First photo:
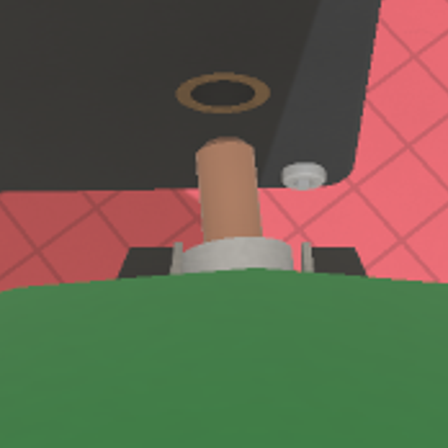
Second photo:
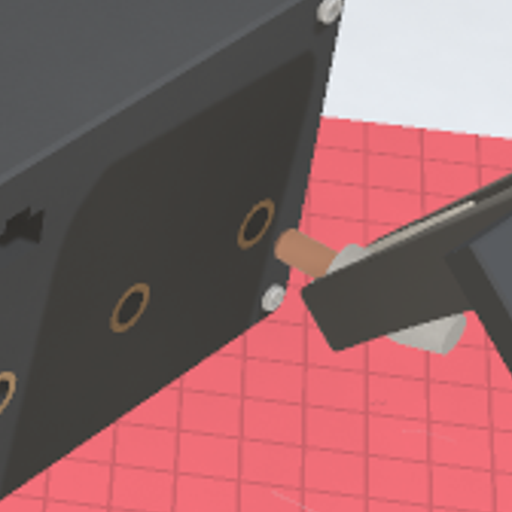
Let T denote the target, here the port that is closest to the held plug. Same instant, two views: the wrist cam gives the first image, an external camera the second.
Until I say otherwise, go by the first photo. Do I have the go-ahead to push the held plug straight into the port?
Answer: No. Swing the held plug's rear end 4 degrees left, pivoting on its tip. Then push it straight in.
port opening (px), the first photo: [223, 93]
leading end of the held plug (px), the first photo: [224, 145]
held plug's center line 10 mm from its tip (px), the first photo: [234, 245]
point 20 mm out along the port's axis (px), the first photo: [226, 294]
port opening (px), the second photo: [255, 224]
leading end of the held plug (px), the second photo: [281, 240]
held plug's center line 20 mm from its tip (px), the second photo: [386, 298]
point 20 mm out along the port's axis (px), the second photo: [354, 284]
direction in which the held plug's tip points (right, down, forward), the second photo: [-0.74, -0.46, 0.49]
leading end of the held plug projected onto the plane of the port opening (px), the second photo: [255, 225]
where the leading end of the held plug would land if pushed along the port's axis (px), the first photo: [223, 94]
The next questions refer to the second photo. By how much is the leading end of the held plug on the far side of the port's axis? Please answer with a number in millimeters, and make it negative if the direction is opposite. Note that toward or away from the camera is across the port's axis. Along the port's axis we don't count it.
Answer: +0.2
